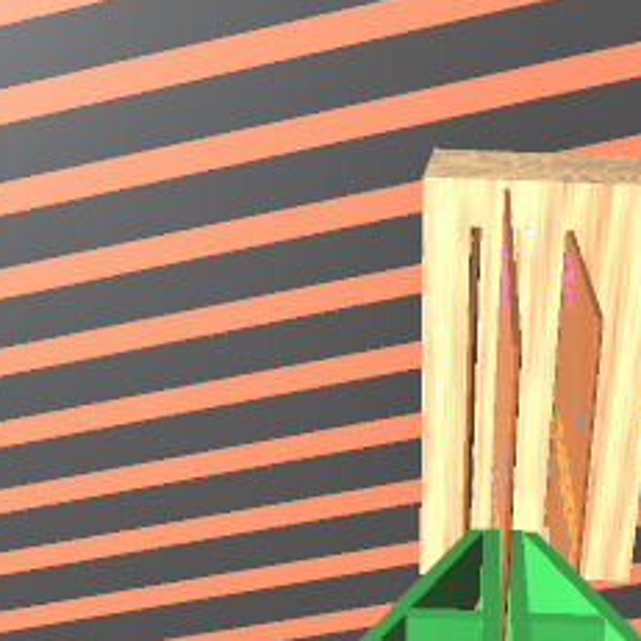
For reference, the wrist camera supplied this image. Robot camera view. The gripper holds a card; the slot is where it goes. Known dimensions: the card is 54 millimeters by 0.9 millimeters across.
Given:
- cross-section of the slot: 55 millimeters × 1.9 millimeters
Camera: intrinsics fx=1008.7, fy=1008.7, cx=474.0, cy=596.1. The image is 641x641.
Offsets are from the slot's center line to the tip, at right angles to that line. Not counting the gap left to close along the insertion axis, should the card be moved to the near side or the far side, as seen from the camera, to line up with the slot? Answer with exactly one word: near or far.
far
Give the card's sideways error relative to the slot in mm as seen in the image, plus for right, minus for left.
-3 mm
